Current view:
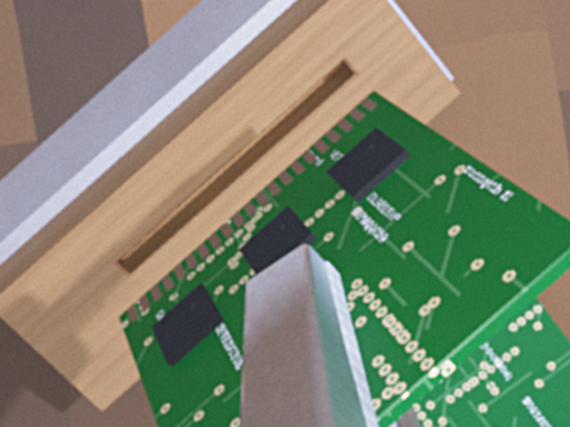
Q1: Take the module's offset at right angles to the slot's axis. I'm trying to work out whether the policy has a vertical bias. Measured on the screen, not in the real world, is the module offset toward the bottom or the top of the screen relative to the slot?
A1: Top

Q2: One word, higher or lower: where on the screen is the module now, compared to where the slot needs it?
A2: higher

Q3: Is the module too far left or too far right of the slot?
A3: left

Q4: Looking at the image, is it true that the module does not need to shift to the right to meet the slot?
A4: No

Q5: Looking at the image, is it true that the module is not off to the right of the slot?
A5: Yes
